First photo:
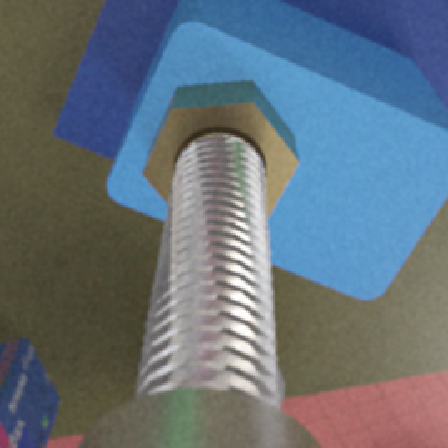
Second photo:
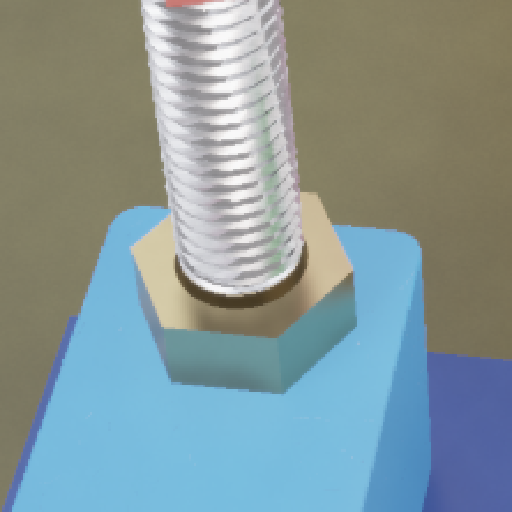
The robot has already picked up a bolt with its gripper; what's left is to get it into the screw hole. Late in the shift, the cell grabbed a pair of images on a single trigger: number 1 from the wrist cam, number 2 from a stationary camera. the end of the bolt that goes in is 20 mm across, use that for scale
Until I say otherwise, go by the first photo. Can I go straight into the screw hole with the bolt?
Yes. It's lined up and straight, so slide it straight in.
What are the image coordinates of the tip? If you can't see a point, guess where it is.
[219, 172]
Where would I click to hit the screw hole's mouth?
[219, 168]
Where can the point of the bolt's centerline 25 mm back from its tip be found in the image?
[215, 238]
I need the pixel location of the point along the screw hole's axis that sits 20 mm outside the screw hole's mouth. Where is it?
[217, 218]
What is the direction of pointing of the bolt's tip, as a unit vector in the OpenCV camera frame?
[0.05, -0.36, 0.93]
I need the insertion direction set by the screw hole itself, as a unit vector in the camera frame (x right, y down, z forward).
[0.05, -0.36, 0.93]
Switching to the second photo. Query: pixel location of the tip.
[240, 251]
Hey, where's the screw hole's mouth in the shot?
[241, 258]
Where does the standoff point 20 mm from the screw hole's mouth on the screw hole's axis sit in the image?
[230, 168]
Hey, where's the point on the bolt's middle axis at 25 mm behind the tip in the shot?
[227, 136]
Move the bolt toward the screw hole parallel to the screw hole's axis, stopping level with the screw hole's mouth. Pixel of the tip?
[241, 258]
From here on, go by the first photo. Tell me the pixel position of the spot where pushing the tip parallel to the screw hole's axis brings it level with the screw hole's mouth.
[219, 168]
